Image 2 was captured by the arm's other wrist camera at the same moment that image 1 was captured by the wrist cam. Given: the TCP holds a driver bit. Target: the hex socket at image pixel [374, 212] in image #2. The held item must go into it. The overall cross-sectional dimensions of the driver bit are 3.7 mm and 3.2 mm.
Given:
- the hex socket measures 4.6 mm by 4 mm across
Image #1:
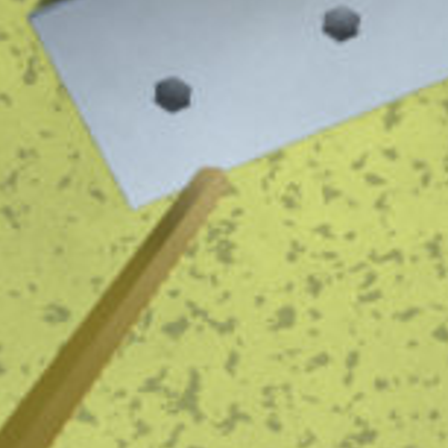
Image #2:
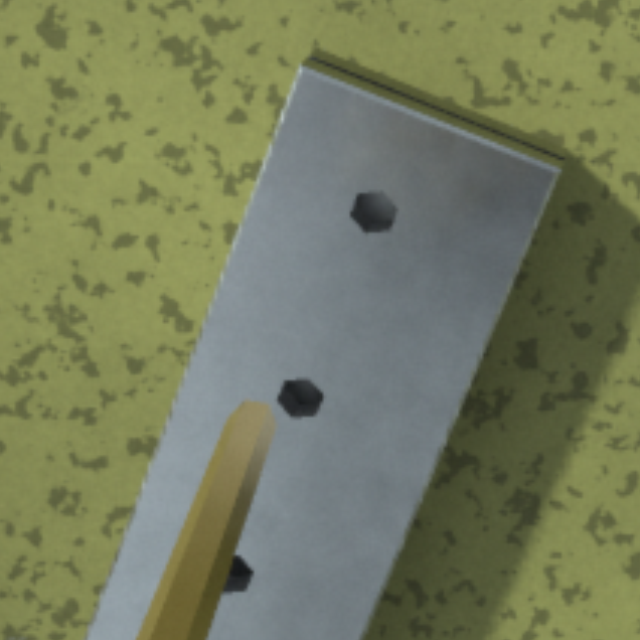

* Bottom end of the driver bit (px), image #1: x=212, y=182
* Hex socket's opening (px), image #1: x=172, y=94
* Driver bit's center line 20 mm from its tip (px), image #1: x=146, y=272
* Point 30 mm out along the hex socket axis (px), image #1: x=132, y=202
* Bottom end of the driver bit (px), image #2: x=252, y=420
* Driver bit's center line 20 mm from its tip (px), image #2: x=216, y=518
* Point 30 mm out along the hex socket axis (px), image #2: x=300, y=327
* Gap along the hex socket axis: 32 mm
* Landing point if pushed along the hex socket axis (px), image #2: x=338, y=282
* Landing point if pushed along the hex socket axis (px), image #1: x=240, y=72

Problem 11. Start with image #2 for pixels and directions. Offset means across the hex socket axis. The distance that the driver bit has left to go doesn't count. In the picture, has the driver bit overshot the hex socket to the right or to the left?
It has overshot to the left.

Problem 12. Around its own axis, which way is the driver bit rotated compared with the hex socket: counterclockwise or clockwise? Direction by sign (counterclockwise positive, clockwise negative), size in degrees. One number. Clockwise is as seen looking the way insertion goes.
-22

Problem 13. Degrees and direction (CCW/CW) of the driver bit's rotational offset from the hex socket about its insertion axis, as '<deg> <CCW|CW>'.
22 CW

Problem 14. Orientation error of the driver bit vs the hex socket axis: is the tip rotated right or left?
Left

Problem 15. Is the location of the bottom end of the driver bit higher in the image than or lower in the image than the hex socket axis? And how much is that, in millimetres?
7 mm lower

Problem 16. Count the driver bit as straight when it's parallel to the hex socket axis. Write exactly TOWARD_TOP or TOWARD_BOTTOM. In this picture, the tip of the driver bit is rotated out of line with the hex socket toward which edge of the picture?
TOWARD_BOTTOM

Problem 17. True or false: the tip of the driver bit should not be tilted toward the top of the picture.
False

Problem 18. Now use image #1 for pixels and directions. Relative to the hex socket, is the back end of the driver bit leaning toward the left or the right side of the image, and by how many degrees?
Toward the left side, 9 degrees

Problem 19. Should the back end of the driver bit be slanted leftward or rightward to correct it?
It should be slanted rightward.

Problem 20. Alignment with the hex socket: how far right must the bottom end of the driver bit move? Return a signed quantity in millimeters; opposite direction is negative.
-6

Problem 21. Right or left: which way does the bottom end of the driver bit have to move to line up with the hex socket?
Left
